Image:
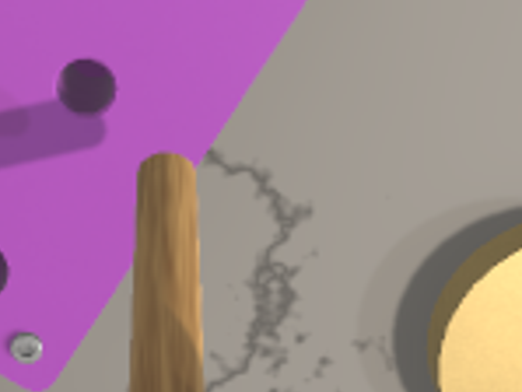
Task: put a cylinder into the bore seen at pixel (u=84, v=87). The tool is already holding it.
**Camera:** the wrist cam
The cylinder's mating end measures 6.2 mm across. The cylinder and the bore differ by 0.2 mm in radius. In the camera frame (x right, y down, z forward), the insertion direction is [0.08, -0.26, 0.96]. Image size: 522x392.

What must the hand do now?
Tilt the cylinder's back end 21° toward the viewer, pivoting on its tip. Move the cylinder 10.2 mm to the left and 5.2 mm toward the viewer. Then slide it straight in.
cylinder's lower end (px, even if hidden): (166, 171)
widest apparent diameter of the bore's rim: 57 px
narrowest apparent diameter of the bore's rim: 55 px
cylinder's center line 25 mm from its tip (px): (166, 363)
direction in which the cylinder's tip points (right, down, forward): [0.08, -0.59, 0.80]

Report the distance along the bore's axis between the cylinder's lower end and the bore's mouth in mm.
Hard to tell when looking along the axis: probably 4 to 16 mm. A side view would help.
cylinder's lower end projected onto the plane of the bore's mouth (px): (165, 139)
